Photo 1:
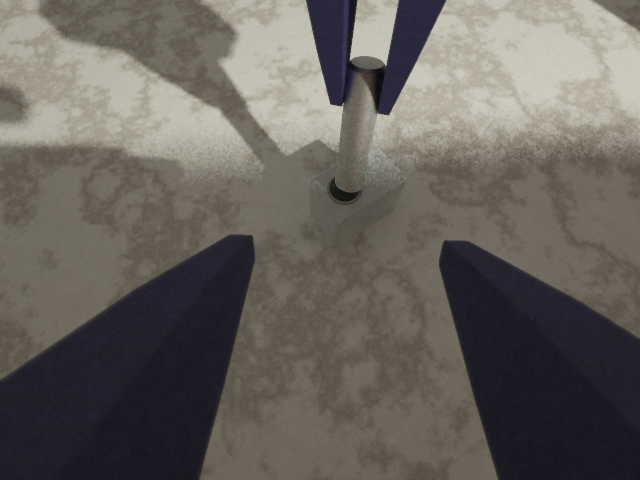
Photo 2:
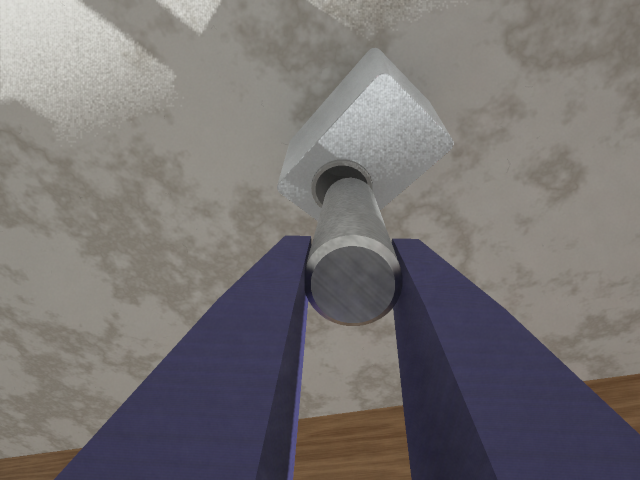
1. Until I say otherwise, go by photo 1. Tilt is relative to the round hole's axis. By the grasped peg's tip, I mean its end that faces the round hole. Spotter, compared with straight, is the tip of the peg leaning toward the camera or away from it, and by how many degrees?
Toward the camera, 19°

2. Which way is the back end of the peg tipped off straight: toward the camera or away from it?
The back end is tipped away from the camera.

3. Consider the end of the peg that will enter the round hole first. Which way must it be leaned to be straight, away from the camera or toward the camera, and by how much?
Away from the camera, 19°

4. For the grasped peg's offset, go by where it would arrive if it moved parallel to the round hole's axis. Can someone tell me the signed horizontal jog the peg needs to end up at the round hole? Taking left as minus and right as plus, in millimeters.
-2.7 mm

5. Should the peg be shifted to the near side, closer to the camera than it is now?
No
